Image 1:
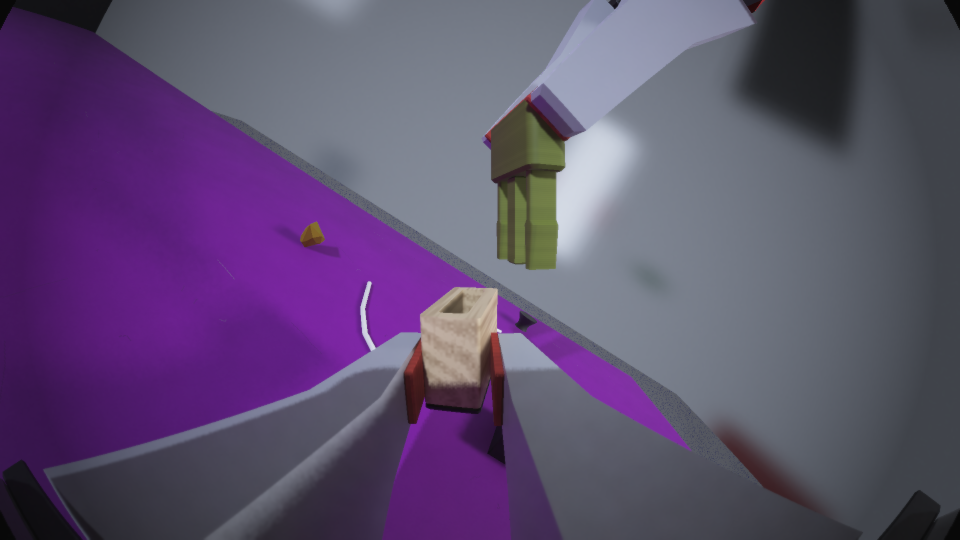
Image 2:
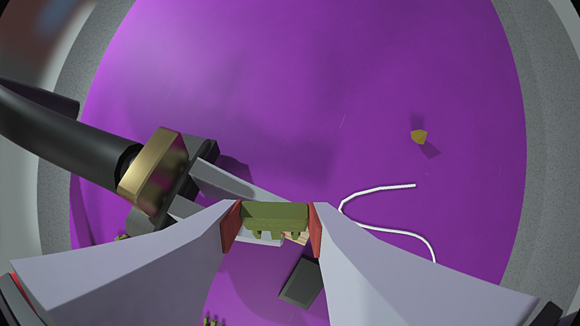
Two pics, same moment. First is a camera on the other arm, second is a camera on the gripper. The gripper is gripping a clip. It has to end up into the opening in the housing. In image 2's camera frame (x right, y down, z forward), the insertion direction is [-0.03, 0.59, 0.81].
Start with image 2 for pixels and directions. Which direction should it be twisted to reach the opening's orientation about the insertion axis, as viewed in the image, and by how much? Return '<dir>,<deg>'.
clockwise,23

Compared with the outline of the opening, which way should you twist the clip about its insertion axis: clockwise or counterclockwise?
Twist it clockwise.

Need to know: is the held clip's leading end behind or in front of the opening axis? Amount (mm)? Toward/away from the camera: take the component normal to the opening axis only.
In front, 15.4 mm

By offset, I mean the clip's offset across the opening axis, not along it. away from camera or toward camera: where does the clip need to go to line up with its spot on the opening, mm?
away from camera, 15.4 mm

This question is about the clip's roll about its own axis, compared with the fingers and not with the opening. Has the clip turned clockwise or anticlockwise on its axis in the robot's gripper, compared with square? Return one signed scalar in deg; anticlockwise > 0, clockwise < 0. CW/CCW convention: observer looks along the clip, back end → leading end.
0

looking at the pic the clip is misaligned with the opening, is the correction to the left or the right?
to the right

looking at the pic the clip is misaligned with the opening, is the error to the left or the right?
to the left
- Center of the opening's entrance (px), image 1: (464, 299)
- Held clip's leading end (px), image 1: (523, 263)
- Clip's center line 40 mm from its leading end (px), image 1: (522, 126)
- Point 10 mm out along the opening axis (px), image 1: (464, 267)
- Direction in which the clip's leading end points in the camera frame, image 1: [0.00, 0.99, 0.14]
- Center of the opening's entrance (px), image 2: (288, 219)
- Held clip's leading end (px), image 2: (276, 234)
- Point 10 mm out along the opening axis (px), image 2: (288, 215)
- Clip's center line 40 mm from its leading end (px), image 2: (274, 213)
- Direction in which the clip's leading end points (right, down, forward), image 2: [-0.03, 0.59, 0.81]
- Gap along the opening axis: 11.8 mm
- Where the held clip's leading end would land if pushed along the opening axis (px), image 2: (277, 238)
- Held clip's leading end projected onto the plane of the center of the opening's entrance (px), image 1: (522, 302)
